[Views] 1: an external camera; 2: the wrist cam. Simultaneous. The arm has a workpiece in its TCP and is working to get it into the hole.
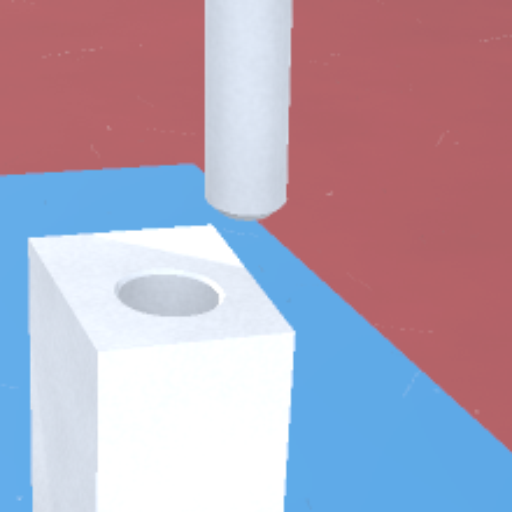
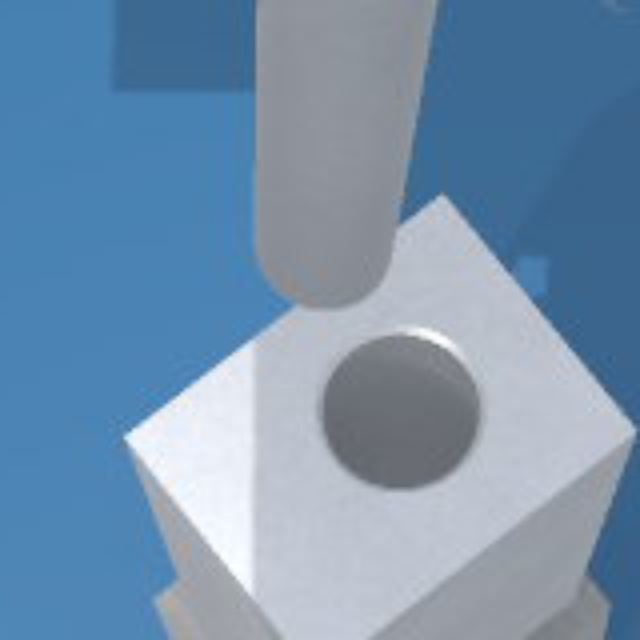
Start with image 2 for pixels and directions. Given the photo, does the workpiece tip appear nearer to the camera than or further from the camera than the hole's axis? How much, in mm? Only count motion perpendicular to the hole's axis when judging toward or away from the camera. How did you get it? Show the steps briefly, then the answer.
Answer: Image 2: tip at [322, 253], hole at [400, 408]
Image 1: tip at [245, 207], hole at [169, 292]
Let g be the gap along the axis, d the offset away from image 2's camera, and s the offset to the right in image 2
s ≈ -5.8 mm
In image 2 it looks 11.1 mm out along the axis: 0.36 g + 0.93 d + 0.05 s = 11.1
In image 1 it looks 11.4 mm out along the axis: 0.9 g - 0.14 d - 0.42 s = 11.4
Solving: g = 11.2 mm, d = 7.9 mm
Answer: 7.9 mm further
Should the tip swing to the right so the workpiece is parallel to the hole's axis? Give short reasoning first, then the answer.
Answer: Tip at [322, 253]
20 mm back along its center line: [336, 111]
If it were straight, that would be at [312, 110]
The difference has a component of 23.3 px to the right
At about 15.53 px/mm, that's 23.3 / 15.53 = 1.5 mm
Its tail end leans asin(1.5 / 20) = 4° that way, so its tip points to the left
Answer: yes
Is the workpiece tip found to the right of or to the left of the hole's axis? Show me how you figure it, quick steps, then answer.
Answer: Tip at [322, 253], hole at [400, 408]
Gap along the axis ≈ 11.3 mm
Pushed straight in, it lands at [327, 316]
Its miss has a component of 71.1 px to the left
Scale that way ≈ 12.34 px/mm
Offset = 71.1 / 12.34 = 5.8 mm
Answer: left
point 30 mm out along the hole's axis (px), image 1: [175, 69]
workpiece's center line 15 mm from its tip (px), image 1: [247, 99]
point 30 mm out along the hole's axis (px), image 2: [405, 234]
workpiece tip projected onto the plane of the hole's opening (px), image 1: [241, 286]
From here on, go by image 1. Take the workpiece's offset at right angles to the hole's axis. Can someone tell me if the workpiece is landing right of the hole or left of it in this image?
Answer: It's landing right of it.
